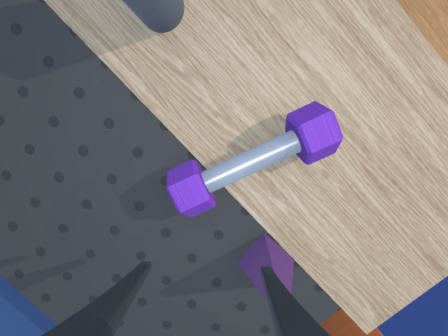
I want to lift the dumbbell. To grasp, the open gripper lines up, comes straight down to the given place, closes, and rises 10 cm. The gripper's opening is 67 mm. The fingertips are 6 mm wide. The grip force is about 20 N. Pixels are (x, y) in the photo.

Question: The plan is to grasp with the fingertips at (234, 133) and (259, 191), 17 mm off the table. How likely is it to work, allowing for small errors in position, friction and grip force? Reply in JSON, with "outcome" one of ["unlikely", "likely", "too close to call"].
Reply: {"outcome": "likely"}
